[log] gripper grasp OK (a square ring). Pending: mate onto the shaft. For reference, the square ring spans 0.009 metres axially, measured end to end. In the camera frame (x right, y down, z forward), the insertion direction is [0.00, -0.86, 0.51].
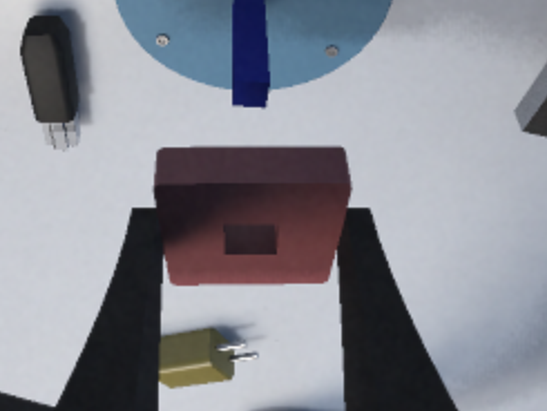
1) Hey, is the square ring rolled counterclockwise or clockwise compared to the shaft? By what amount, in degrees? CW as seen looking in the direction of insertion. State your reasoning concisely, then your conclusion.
Across its leading end, its midline runs from [164, 204] to [334, 203]
Matched to the shaft, that would run from [164, 200] to [333, 207]
So it's rolled about 5° counterclockwise
Final answer: counterclockwise, 5°
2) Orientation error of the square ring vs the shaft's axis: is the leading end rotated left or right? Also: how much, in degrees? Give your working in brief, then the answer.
Leading end at [249, 203]
10 mm back along its center line: [251, 244]
If it were straight, that would be at [250, 245]
The difference has a component of 0.8 px right
At about 5.17 px/mm, that's 0.8 / 5.17 = 0.2 mm
Its rear end leans asin(0.2 / 10) = 1° that way, so its leading end points left
Final answer: left, 1°
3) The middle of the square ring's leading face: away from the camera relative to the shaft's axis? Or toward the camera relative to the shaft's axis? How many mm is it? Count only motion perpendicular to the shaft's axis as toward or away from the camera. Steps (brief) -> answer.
Leading end at [249, 203], shaft at [250, 94]
Gap along the axis ≈ 29.9 mm
Pushed straight on, it lands at [247, 102]
Its miss has a component of 7.7 px away from the camera
Scale that way ≈ 3.11 px/mm
Offset = 7.7 / 3.11 = 2.5 mm
Final answer: away, 2.5 mm
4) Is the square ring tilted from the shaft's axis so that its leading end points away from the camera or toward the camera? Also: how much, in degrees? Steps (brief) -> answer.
If it were straight, the square ring would be seen about 53° from end-on
It's seen about 52° from end-on
Its rear end leans 53 - 52 = 1° toward the camera, so its leading end points away from the camera
Final answer: away, 1°
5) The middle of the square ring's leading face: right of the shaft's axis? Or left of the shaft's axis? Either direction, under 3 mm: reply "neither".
neither
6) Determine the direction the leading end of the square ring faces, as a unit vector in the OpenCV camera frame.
[-0.01, -0.85, 0.53]
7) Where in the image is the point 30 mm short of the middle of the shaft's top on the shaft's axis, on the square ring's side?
[253, 196]
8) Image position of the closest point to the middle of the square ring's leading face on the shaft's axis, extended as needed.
[253, 196]
